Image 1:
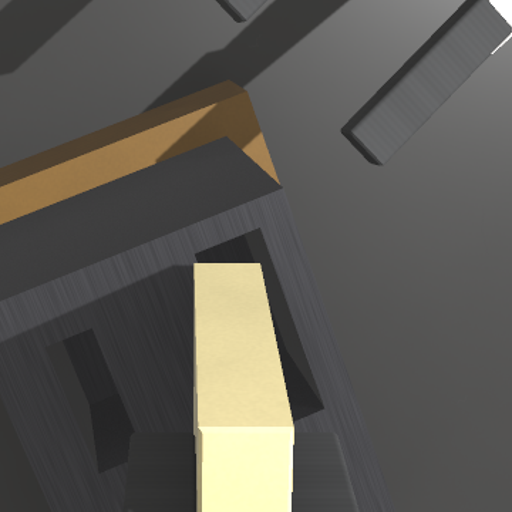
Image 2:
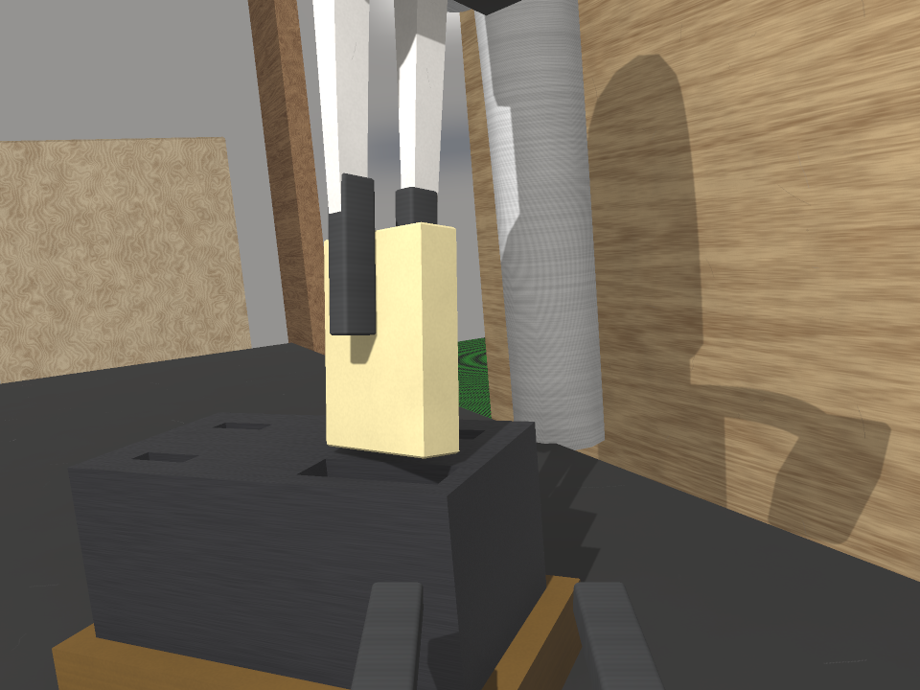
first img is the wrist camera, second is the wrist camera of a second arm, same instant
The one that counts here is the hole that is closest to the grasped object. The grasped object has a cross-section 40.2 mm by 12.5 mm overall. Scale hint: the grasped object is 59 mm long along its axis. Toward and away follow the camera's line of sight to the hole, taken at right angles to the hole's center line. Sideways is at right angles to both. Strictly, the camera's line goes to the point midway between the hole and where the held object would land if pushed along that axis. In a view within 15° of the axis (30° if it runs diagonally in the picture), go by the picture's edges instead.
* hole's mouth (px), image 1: (261, 333)
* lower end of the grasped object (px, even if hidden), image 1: (225, 358)
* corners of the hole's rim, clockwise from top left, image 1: (194, 254), (260, 227), (324, 408), (262, 435)
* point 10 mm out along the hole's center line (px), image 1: (273, 353)
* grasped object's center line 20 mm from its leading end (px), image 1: (230, 412)
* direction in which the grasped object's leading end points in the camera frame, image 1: [0.00, -0.24, 0.97]
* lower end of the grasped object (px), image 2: (389, 449)
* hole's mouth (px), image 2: (377, 470)
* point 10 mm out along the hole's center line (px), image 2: (373, 433)
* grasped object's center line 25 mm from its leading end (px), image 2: (388, 357)
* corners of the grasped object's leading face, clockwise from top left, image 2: (329, 446), (361, 442), (456, 453), (424, 458)
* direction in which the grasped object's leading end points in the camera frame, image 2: [0.01, 1.00, -0.01]
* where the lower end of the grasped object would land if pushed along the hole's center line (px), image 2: (390, 460)
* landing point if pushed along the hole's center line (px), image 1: (222, 352)

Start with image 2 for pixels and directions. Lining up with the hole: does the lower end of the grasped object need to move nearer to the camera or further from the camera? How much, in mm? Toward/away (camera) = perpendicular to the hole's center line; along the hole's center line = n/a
7.6 mm nearer

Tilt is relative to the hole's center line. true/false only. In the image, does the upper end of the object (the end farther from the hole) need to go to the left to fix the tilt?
true

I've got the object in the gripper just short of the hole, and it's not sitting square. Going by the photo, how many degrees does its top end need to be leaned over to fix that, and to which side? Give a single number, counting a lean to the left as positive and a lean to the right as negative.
5.0°

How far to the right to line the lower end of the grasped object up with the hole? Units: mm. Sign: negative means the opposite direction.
-3.9

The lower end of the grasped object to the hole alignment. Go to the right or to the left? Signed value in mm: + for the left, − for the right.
3.9

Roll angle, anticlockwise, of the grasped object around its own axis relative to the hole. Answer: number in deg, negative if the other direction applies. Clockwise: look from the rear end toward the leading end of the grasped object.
-19.7

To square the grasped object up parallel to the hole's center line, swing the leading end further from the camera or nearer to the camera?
further

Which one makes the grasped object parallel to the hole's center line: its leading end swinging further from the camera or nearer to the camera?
further
